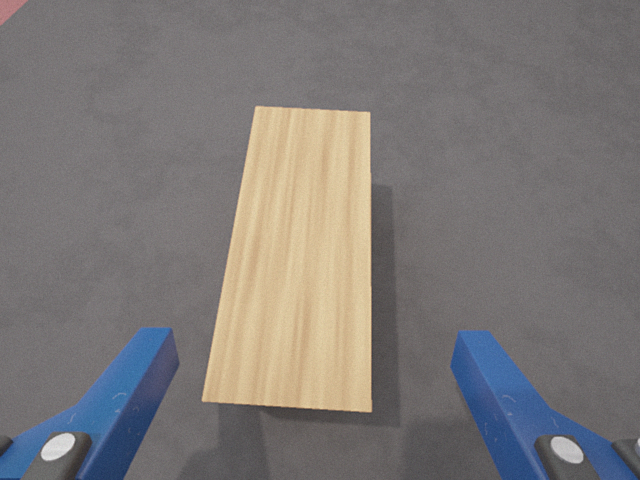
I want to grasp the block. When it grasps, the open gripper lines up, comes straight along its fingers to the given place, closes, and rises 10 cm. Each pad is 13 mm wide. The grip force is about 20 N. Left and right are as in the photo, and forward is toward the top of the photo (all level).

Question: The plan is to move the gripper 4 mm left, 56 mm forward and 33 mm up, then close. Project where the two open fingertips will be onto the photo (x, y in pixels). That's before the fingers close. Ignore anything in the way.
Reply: [152, 96] and [450, 101]

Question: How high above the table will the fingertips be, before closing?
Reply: 70 mm

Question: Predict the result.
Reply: The fingers miss it, and close on air.

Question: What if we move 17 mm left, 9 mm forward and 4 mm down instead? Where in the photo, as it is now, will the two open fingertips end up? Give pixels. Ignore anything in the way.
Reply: [128, 317] and [387, 320]

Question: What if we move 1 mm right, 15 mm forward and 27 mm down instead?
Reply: [215, 313] and [423, 315]
